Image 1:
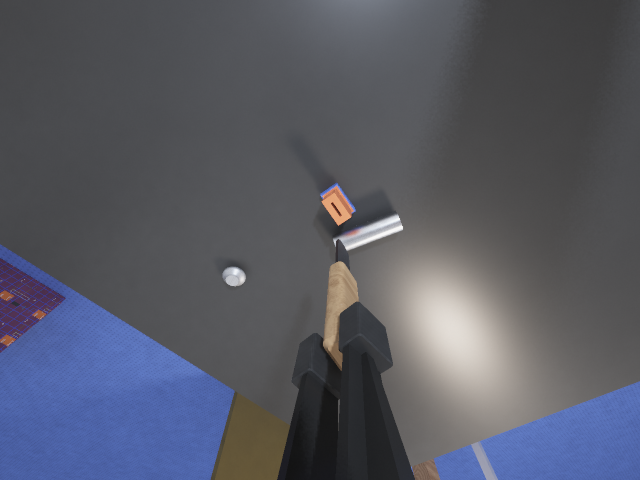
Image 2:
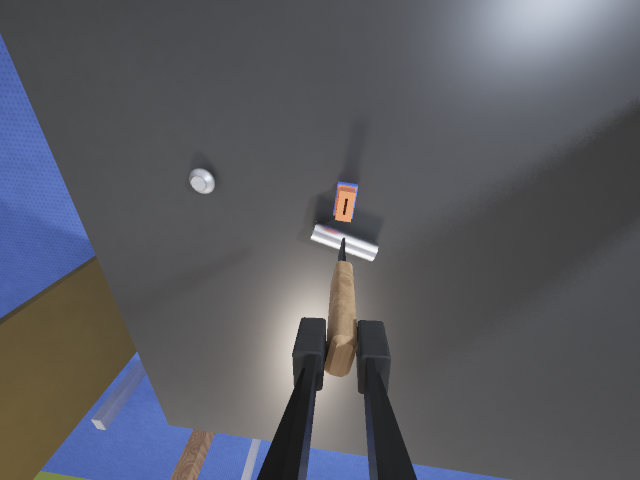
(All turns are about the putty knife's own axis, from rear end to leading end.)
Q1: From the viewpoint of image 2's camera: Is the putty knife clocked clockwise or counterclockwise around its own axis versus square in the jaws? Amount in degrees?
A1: 12° clockwise
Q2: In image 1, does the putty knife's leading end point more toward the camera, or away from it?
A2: away
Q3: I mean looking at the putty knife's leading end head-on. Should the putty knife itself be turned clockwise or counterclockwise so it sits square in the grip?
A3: clockwise
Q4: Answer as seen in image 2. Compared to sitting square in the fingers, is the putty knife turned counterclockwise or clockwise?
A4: clockwise
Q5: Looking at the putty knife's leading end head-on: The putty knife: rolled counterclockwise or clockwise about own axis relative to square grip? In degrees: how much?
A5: 12° counterclockwise
